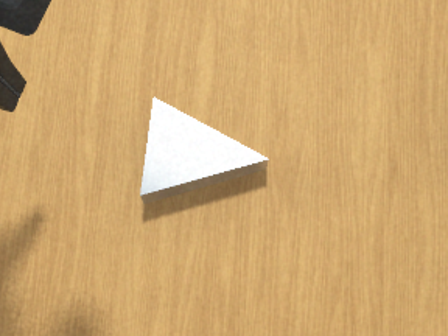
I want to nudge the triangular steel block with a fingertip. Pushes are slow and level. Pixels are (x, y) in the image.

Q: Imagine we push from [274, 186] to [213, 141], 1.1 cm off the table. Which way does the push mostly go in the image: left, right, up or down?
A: left

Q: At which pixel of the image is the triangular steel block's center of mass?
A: [188, 155]

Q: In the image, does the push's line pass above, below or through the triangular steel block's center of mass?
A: Above it

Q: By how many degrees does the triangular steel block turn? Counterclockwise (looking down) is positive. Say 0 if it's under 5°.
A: 46
